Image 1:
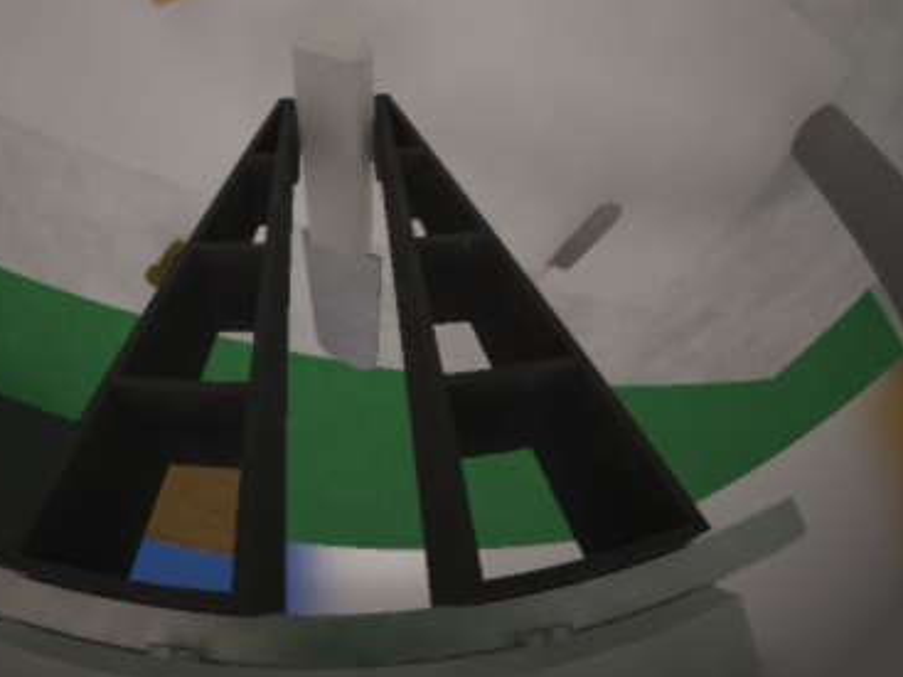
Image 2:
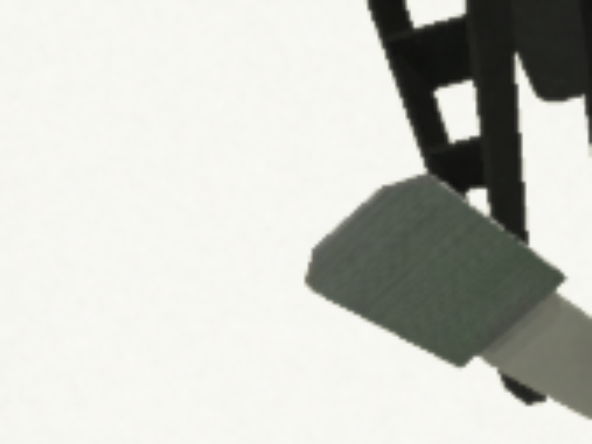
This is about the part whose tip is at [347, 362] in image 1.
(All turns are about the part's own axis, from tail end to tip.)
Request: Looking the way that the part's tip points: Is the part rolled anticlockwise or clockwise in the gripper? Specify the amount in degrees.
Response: 30.2° clockwise

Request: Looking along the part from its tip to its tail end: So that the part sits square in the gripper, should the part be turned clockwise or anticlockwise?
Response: clockwise
